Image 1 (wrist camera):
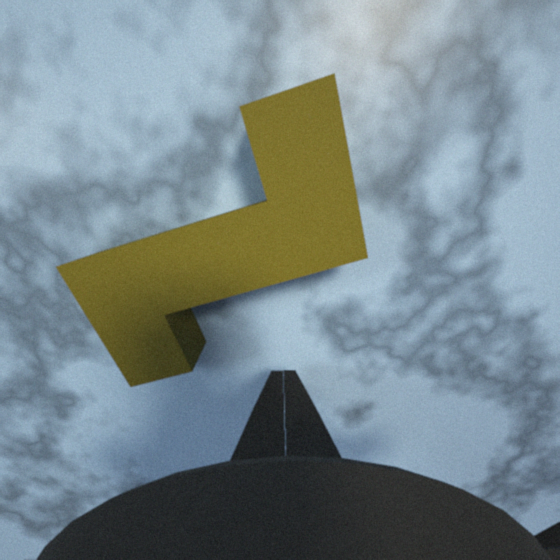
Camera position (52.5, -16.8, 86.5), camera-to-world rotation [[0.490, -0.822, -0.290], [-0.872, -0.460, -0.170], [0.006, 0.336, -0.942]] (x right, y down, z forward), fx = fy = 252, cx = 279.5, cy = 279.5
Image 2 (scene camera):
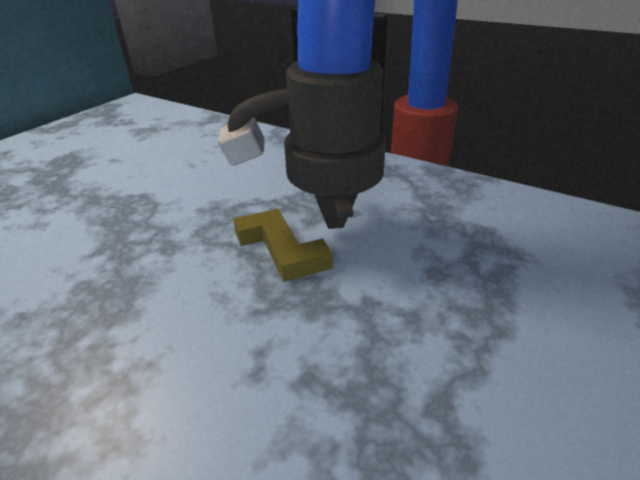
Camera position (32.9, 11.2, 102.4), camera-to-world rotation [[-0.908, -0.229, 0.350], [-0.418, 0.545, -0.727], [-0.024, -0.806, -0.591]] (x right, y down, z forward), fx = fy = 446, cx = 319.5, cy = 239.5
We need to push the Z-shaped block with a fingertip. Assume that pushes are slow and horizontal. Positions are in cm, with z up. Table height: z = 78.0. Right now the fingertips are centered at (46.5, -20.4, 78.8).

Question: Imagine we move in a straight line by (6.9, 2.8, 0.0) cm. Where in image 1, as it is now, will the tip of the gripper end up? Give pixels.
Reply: (318, 174)

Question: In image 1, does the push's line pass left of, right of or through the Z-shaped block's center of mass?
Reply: Right of it

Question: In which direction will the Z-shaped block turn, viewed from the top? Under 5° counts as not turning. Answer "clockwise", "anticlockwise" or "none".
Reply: anticlockwise
